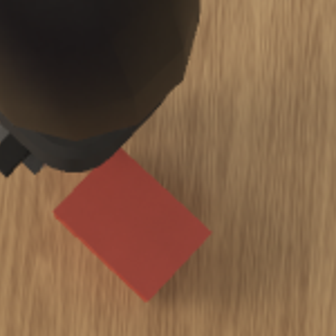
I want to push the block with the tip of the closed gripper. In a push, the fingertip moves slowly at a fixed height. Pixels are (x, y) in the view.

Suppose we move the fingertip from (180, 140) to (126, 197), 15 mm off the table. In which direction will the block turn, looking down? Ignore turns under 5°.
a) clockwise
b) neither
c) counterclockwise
c
